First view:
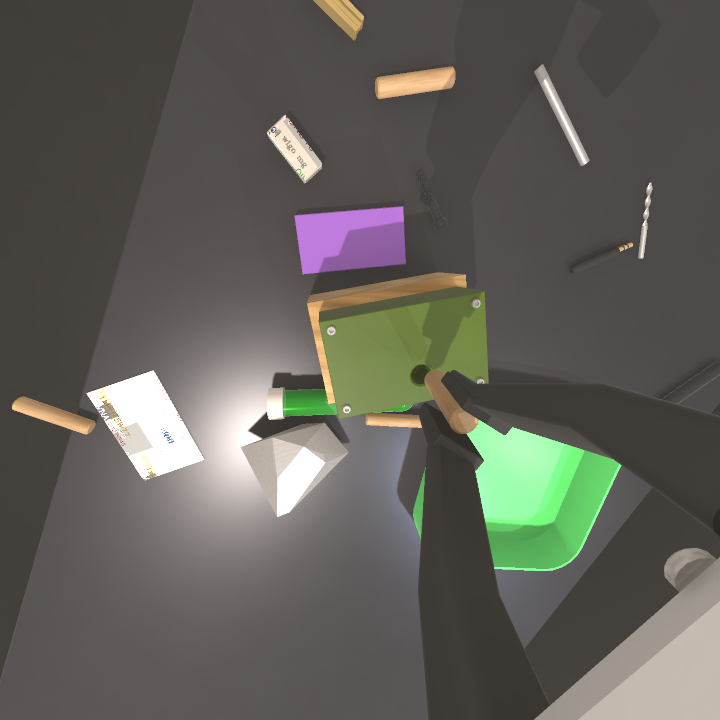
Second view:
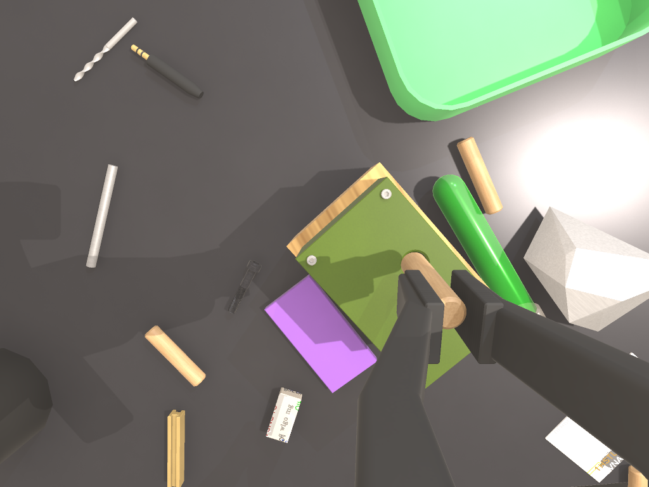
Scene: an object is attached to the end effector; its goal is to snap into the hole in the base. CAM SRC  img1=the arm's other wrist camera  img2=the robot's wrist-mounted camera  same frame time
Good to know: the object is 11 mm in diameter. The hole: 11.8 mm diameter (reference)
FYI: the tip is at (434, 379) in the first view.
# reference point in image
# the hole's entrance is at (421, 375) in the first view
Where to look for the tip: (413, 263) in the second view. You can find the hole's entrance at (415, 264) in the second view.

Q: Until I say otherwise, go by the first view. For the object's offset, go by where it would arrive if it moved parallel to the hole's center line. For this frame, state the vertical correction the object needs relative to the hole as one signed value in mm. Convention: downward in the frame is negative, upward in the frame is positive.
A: -1.3 mm
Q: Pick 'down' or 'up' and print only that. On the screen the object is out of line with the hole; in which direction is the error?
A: up
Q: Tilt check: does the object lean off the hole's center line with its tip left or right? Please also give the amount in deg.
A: Right, 7°
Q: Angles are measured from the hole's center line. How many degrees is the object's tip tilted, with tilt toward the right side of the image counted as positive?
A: 7°
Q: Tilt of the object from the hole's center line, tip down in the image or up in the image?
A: Down
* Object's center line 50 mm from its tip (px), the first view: (464, 420)
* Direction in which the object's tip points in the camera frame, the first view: [0.00, -0.26, 0.97]
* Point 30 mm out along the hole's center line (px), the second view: (430, 279)
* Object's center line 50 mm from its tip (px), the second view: (448, 312)
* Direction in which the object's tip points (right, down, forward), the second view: [0.00, -0.26, 0.97]
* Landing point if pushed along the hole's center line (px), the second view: (408, 259)
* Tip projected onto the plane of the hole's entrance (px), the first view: (428, 372)
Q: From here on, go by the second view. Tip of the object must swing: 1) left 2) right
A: 2
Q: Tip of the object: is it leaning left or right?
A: Left.
